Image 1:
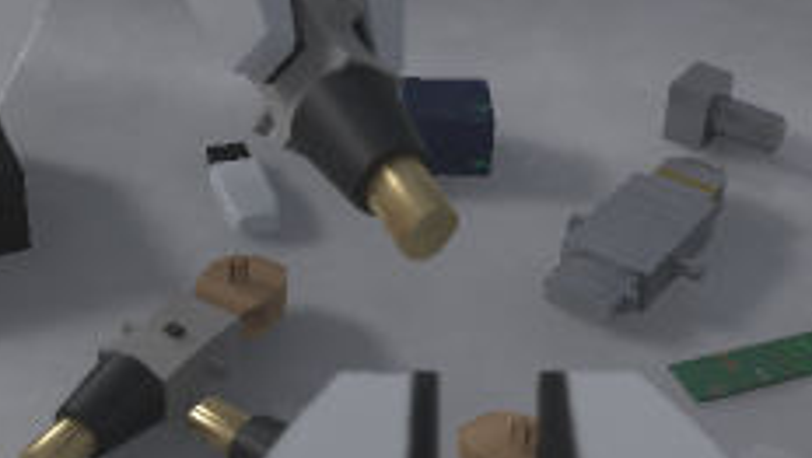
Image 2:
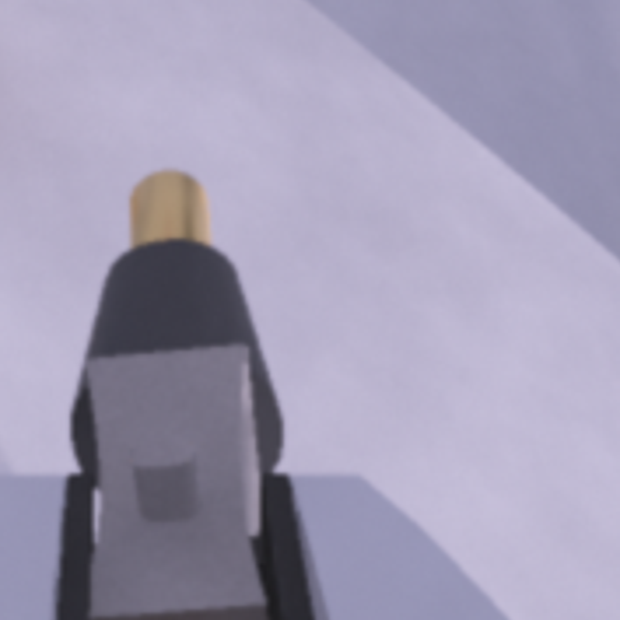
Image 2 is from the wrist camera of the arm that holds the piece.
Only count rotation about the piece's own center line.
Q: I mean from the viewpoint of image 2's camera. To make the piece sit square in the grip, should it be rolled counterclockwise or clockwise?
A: clockwise
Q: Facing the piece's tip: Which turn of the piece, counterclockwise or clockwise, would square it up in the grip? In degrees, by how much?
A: counterclockwise, 7°
